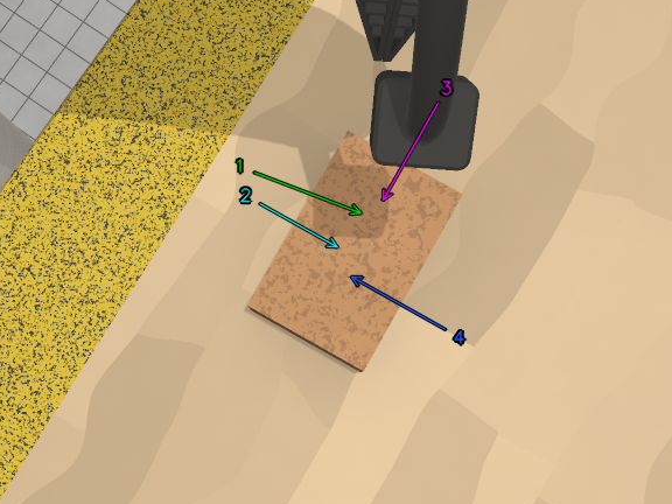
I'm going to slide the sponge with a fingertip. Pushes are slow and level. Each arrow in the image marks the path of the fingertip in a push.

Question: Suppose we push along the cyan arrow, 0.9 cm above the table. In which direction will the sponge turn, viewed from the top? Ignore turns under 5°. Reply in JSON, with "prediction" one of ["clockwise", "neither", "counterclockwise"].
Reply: {"prediction": "neither"}
